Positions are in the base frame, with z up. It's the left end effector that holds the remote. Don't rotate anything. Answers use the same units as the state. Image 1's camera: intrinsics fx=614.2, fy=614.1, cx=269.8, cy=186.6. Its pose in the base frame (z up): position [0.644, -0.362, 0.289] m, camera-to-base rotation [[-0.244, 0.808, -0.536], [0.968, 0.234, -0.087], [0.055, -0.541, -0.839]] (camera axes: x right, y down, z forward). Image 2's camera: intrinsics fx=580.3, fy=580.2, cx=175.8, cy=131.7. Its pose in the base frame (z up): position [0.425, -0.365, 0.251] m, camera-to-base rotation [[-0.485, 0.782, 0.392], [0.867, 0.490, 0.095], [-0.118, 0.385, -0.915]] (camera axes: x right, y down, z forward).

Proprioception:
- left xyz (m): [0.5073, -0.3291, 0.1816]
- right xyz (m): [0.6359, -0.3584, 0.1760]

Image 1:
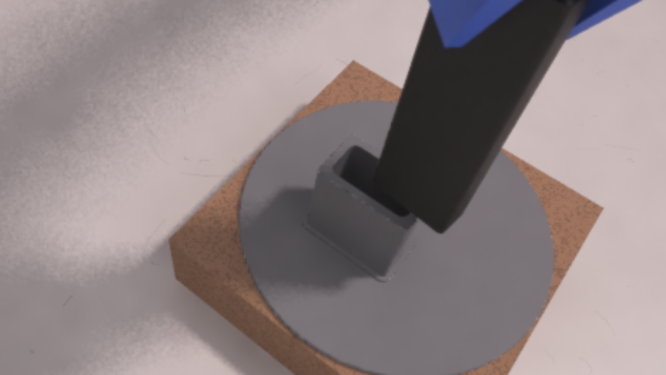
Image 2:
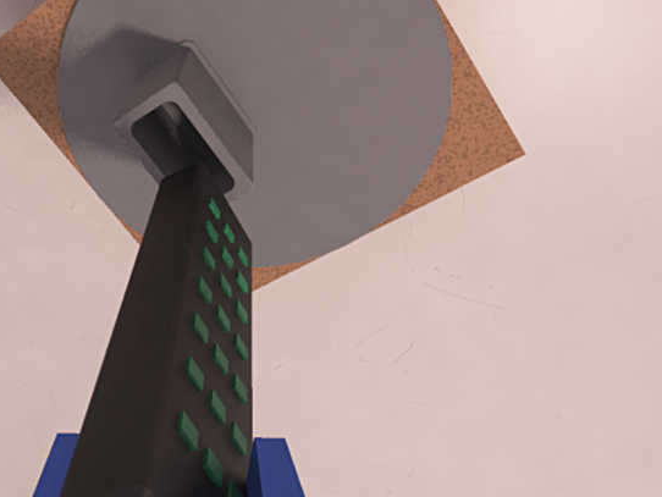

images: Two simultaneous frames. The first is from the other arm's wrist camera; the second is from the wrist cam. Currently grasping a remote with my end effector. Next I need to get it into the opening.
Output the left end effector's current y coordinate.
-0.3291 m
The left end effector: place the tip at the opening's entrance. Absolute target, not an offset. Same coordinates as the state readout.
[0.4983, -0.3436, 0.1736]
